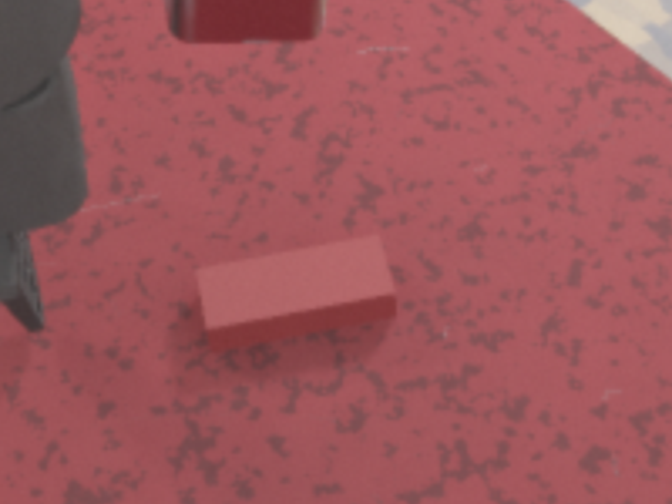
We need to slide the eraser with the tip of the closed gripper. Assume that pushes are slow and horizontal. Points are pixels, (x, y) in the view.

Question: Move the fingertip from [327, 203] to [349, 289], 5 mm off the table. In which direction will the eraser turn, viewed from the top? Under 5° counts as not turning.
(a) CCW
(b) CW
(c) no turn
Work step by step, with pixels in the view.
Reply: In the view, it goes mostly down.
The center of mass is at [296, 292].
The push's line passes right of the center of mass.
Pushing down, right of the center of mass, turns it clockwise.
Answer: b
